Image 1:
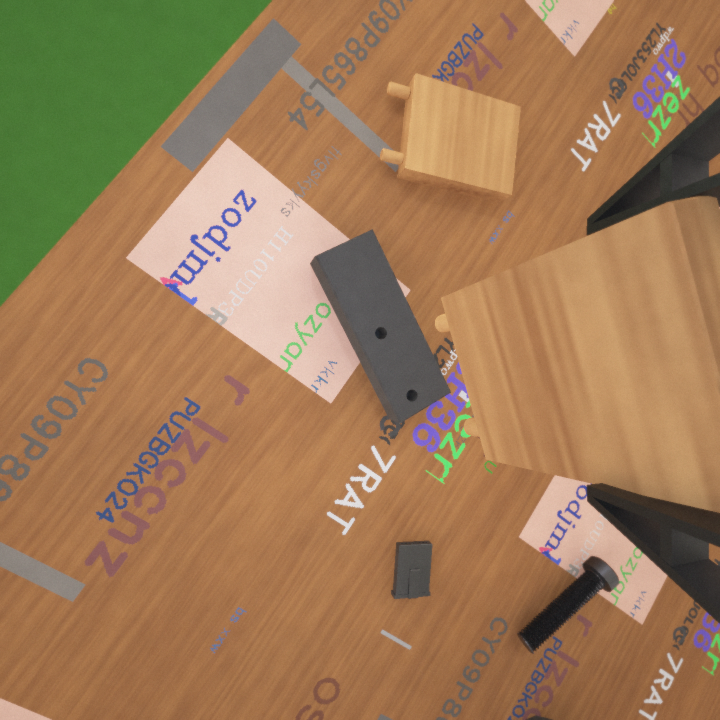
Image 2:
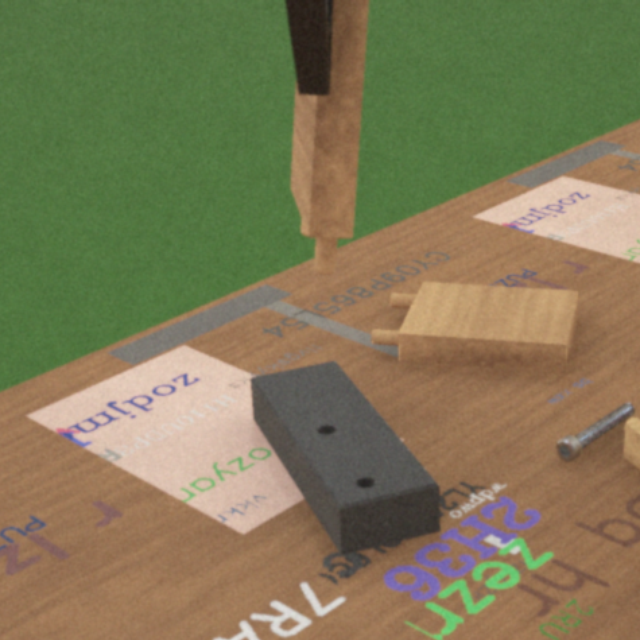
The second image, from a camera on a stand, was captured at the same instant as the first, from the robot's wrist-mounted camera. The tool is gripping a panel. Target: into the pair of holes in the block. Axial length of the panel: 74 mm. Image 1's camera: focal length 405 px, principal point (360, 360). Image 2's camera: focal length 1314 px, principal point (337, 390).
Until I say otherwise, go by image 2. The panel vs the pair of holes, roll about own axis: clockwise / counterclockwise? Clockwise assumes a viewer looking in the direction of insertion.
clockwise
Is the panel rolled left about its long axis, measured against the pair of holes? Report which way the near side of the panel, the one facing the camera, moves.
yes
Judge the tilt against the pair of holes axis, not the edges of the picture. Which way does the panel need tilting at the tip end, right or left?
Right
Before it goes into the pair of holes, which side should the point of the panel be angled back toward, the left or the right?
It should be angled back toward the right.
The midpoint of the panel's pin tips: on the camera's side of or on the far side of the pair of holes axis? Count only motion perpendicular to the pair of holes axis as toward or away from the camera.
camera's side
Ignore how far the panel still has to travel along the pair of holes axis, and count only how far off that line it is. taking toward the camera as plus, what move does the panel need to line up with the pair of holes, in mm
-1 mm
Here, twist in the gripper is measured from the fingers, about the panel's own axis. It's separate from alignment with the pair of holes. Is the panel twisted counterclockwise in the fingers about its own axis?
yes
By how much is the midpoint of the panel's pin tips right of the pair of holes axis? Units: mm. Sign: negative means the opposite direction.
-5
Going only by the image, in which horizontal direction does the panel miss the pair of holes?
Leftward
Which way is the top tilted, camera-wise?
Away from the camera.
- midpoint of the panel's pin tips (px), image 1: (455, 375)
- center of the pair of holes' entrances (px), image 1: (396, 364)
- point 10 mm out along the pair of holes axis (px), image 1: (404, 365)
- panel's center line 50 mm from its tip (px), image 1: (593, 363)
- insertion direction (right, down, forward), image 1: [-0.26, -0.01, 0.96]
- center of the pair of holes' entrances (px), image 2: (345, 455)
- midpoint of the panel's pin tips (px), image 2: (317, 252)
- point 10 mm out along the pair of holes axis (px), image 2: (344, 427)
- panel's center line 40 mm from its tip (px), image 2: (325, 110)
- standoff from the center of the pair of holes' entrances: 68 mm
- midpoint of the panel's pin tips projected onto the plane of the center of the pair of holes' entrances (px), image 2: (328, 458)
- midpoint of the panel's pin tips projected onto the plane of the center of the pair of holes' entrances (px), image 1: (387, 369)
